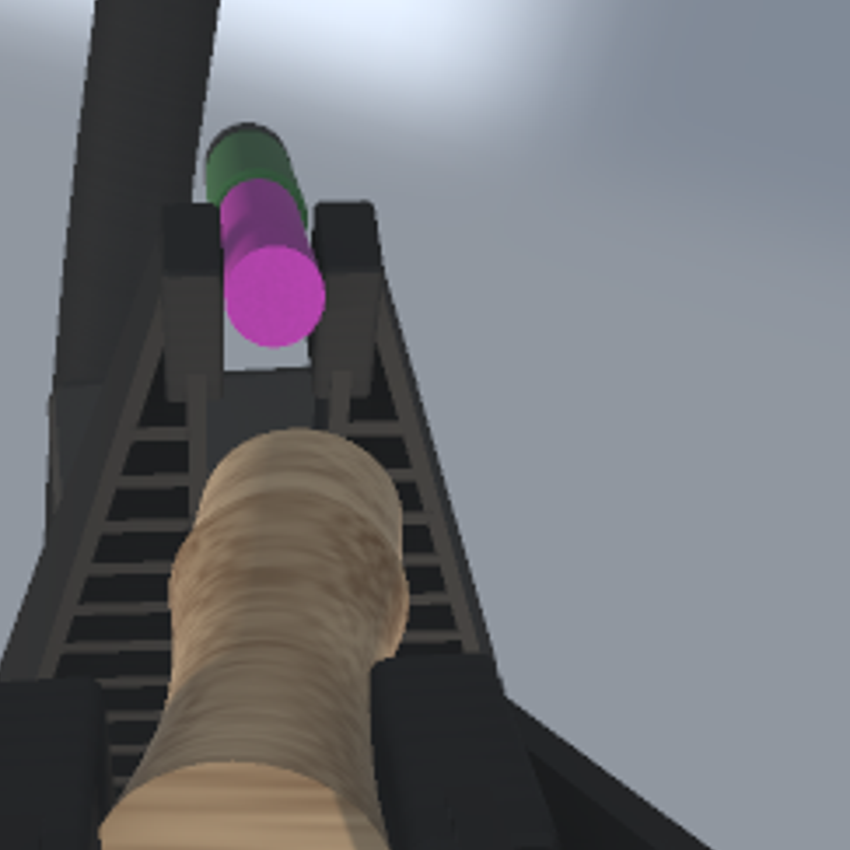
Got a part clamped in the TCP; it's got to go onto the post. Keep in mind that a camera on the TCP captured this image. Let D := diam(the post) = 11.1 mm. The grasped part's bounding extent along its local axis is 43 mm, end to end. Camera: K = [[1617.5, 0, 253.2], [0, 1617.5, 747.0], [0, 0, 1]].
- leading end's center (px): [301, 521]
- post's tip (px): [274, 297]
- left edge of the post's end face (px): [224, 297]
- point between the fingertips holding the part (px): [241, 760]
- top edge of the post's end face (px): [275, 246]
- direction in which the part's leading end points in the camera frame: [0.10, -0.57, 0.82]

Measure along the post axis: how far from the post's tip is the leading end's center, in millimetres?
Unclear when looking along the axis: about 50 to 69 mm. A look from the side would help.
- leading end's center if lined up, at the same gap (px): [317, 494]
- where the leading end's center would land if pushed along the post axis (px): [264, 317]

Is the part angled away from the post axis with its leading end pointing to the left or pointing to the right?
right

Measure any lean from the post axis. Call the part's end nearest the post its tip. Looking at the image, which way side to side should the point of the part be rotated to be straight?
Left

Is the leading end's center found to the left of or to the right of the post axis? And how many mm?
1 mm left

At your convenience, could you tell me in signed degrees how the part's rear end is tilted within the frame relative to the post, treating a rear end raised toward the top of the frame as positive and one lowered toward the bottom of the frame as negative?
-6.8°

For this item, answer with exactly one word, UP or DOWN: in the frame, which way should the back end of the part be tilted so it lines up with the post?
UP

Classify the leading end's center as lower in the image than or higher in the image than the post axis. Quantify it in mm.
2 mm lower

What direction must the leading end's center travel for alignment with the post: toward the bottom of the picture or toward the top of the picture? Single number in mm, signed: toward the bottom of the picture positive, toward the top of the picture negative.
-2
